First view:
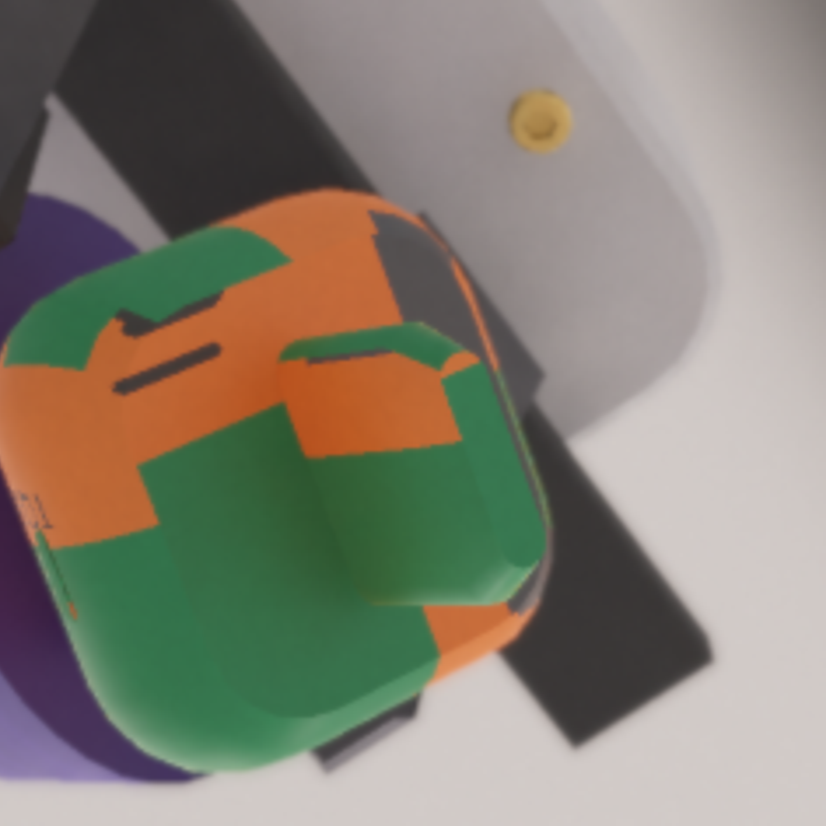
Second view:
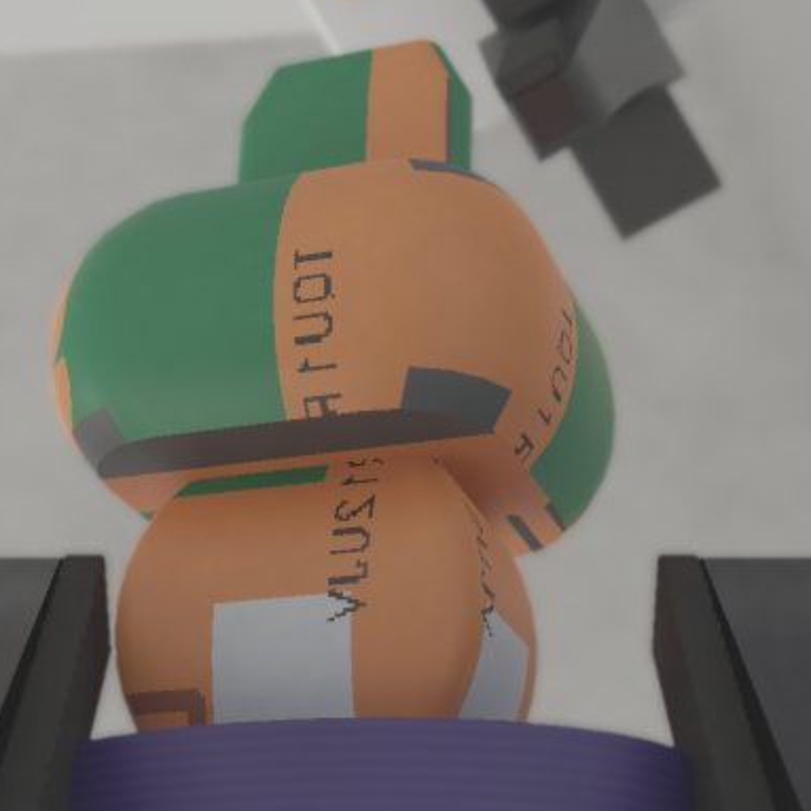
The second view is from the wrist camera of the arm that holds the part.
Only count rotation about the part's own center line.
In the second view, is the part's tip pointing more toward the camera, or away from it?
Away
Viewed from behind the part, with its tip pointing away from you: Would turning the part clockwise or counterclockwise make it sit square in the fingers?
Clockwise
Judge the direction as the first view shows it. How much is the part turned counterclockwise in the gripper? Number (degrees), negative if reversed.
-20
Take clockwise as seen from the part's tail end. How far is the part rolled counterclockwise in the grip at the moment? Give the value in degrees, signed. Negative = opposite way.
+20
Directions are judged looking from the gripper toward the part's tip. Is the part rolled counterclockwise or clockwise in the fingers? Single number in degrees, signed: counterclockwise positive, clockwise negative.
+20
